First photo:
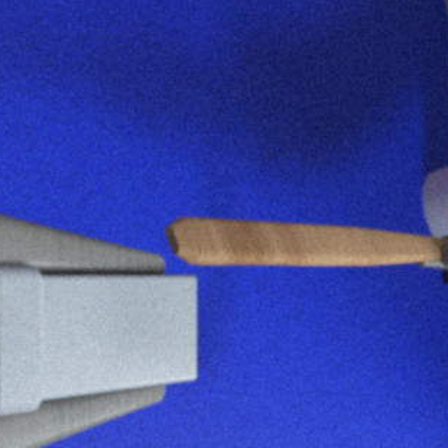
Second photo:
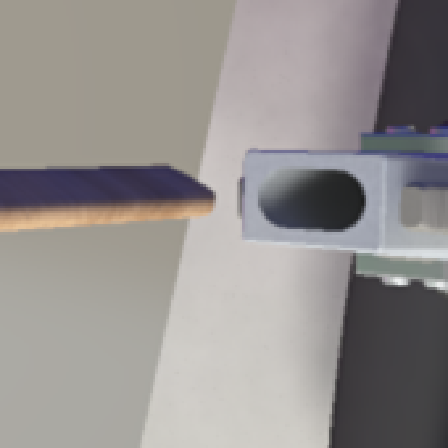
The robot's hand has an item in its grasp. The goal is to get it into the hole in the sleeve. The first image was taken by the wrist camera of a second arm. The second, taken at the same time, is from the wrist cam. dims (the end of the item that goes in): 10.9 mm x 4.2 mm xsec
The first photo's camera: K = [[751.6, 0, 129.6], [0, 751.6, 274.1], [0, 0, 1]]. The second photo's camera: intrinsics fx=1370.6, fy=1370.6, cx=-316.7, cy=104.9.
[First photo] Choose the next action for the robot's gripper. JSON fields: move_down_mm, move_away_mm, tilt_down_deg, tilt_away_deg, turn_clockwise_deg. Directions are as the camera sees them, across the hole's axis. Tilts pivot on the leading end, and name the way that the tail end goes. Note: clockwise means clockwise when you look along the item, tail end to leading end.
{"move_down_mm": 17.3, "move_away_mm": -0.2, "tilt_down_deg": 0, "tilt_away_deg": 3, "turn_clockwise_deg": -29}
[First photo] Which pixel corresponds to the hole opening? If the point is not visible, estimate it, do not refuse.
[172, 325]
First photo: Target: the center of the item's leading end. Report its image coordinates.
[172, 239]
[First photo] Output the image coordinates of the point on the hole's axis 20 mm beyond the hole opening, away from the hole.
[238, 321]
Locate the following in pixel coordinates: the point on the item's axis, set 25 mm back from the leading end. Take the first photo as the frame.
[257, 242]
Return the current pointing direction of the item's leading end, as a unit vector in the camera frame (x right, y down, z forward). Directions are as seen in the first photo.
[-0.79, 0.00, -0.61]
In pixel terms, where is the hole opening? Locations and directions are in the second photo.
[310, 199]
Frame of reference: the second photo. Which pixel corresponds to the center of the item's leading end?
[197, 189]
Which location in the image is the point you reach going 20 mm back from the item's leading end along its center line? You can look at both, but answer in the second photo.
[125, 193]
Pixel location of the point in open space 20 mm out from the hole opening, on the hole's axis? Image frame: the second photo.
[241, 195]
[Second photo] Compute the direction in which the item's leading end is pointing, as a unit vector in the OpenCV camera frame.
[0.76, 0.01, 0.64]
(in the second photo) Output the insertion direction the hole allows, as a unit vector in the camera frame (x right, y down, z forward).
[0.76, 0.07, 0.65]
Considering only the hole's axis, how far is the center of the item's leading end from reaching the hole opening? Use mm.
0.3 mm
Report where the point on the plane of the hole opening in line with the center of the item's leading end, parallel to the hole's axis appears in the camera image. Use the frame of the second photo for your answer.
[198, 189]
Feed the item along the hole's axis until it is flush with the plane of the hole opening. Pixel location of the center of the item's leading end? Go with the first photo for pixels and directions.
[171, 239]
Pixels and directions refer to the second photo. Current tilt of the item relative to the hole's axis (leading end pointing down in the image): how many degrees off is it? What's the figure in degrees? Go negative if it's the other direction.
-3.1
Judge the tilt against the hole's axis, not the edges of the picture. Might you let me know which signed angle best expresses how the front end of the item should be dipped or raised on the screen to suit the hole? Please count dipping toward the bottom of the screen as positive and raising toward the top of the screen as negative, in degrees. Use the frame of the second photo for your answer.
+3.1°
